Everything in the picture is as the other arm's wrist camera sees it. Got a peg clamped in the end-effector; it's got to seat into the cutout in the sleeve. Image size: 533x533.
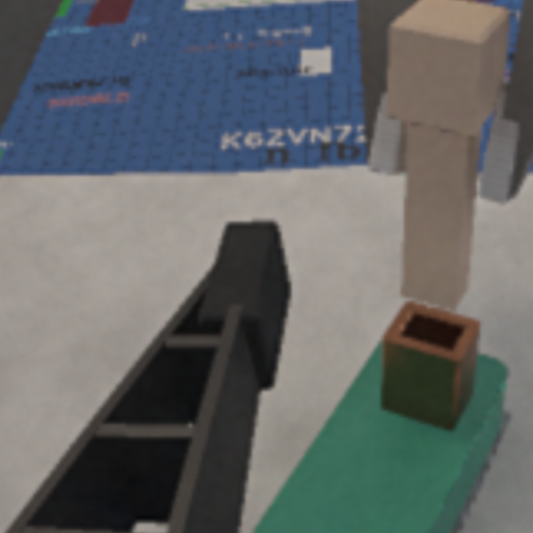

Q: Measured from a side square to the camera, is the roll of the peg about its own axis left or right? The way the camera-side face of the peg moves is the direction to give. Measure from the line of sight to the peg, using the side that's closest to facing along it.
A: Left
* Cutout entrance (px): [432, 329]
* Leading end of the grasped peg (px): [434, 292]
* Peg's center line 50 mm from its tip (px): [446, 110]
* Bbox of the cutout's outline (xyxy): [399, 310, 465, 349]
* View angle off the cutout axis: 49°
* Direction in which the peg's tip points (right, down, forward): [-0.04, 0.81, 0.58]
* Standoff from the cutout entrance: 11.9 mm
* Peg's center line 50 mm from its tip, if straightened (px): [446, 110]
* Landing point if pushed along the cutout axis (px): [432, 329]
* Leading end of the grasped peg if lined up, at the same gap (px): [434, 292]
